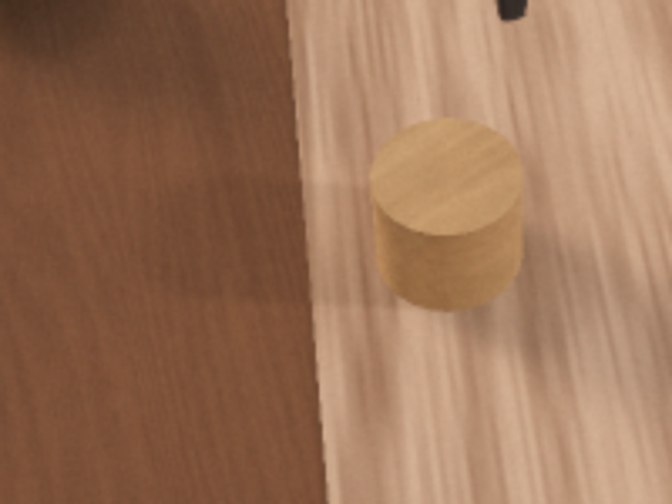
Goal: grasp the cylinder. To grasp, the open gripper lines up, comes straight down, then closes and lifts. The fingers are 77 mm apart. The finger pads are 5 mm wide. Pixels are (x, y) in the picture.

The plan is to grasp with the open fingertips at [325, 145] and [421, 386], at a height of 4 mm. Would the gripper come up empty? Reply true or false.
true
